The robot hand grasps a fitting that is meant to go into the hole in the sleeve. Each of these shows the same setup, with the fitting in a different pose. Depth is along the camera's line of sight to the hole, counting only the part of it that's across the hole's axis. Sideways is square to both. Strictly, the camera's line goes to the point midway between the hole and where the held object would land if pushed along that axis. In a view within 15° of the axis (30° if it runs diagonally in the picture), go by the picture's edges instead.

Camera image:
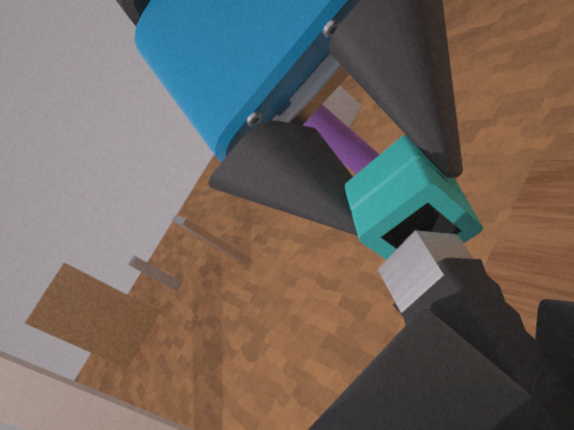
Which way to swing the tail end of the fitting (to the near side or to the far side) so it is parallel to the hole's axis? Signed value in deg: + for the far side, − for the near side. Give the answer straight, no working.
-16
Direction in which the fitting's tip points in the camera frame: [-0.32, -0.75, 0.58]

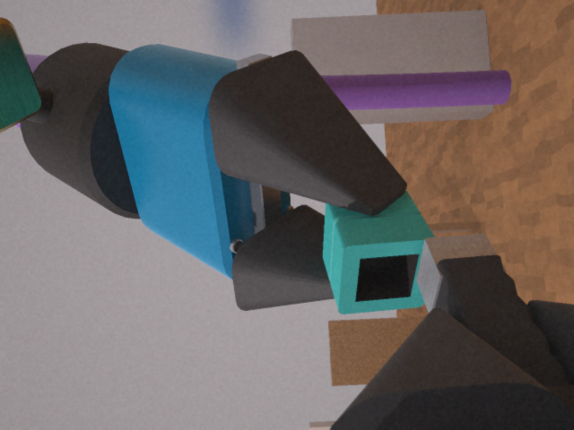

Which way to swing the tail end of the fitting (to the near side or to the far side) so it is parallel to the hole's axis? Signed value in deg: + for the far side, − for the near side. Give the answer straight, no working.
-3
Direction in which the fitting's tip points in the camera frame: [-0.06, -0.66, 0.75]

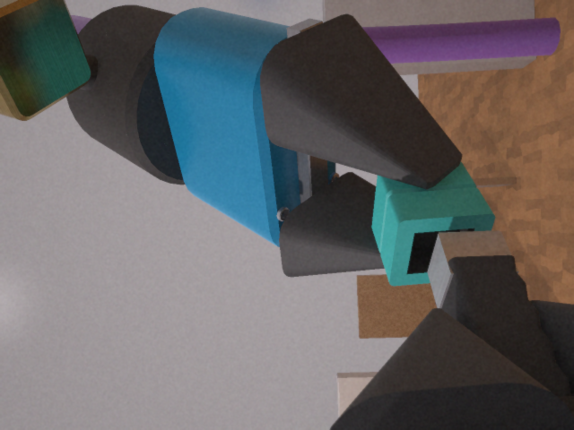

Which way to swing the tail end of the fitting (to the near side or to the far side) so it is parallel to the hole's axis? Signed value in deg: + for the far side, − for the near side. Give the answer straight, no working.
-3
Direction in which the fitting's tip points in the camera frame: [-0.01, -0.72, 0.69]

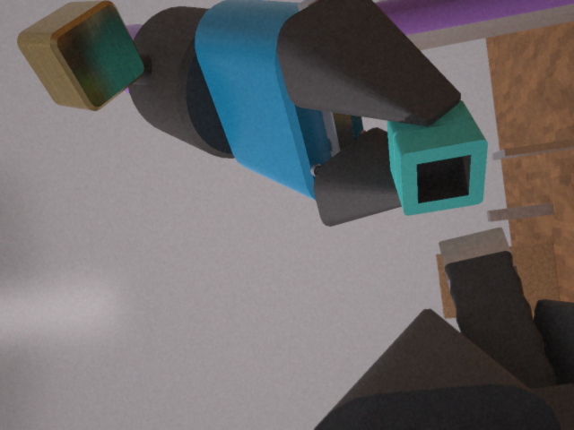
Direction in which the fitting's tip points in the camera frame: [0.08, -0.68, 0.72]

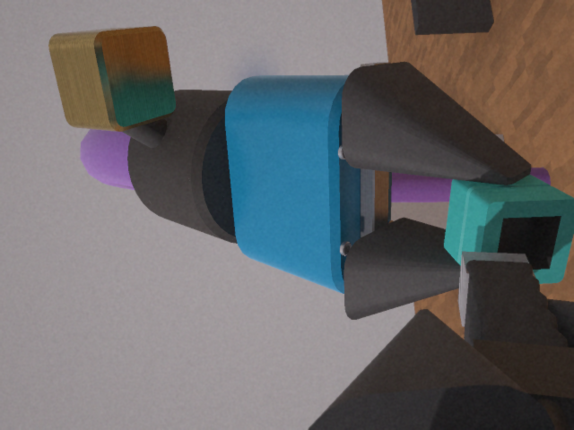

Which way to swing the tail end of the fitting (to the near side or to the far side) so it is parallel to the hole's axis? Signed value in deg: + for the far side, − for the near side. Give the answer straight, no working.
13
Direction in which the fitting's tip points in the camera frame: [0.25, -0.38, 0.89]

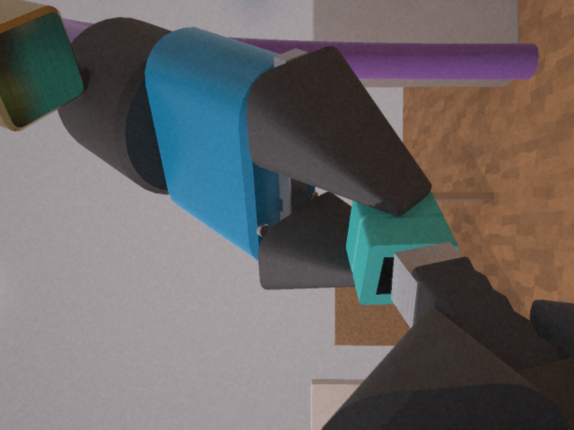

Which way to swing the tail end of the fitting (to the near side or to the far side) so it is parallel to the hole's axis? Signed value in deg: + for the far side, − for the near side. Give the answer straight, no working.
5
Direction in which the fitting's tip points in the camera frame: [-0.23, -0.51, 0.83]

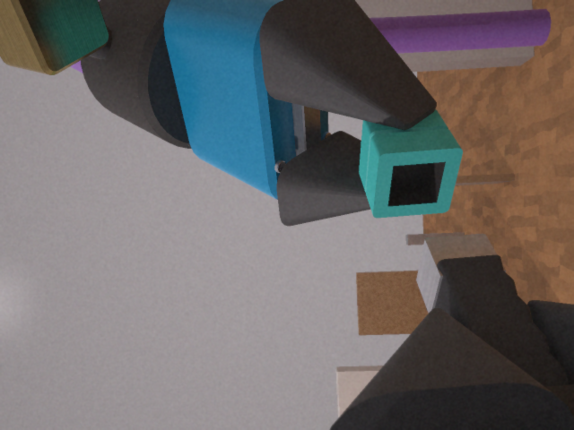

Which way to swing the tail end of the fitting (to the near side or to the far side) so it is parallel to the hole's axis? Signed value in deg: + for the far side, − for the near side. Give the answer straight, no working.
0
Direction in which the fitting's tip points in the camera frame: [-0.06, -0.66, 0.75]

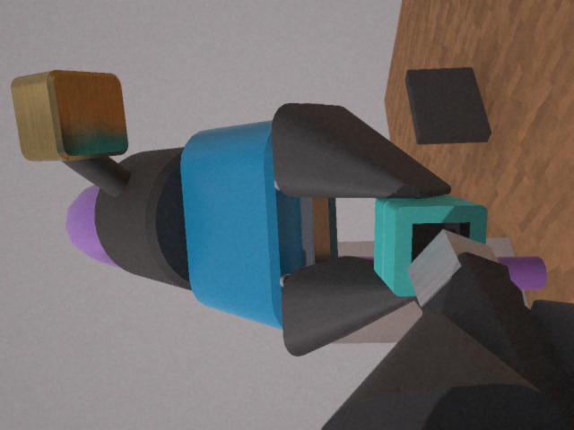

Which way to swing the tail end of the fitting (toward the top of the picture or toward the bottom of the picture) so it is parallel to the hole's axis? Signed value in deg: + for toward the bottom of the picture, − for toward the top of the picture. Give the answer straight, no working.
-31
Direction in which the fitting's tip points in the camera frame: [-0.06, -0.66, 0.75]
